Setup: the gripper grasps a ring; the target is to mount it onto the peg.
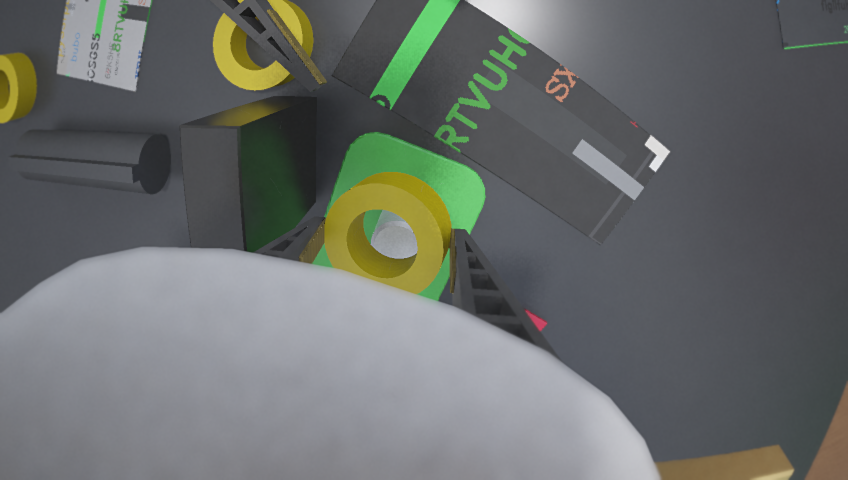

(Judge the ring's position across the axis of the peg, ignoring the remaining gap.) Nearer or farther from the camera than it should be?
nearer
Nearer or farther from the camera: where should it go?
farther
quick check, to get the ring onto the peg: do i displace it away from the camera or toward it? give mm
away from the camera, 11.7 mm
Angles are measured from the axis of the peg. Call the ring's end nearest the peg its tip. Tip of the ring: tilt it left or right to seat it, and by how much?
Left by 10.4°
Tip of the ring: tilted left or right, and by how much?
Right by 10.4°
